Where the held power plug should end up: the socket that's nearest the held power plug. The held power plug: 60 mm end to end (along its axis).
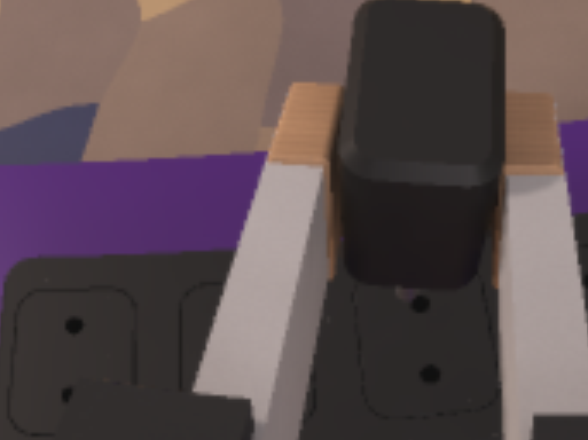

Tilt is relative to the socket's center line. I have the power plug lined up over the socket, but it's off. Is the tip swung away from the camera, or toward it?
Away from the camera.
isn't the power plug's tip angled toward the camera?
no
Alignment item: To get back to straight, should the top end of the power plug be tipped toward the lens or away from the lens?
The top end should be tipped 3° away from the lens.
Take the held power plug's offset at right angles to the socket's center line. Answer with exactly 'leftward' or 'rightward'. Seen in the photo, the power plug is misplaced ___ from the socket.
leftward
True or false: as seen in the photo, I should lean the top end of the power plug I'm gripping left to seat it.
True
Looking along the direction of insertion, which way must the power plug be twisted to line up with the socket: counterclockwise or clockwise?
counterclockwise
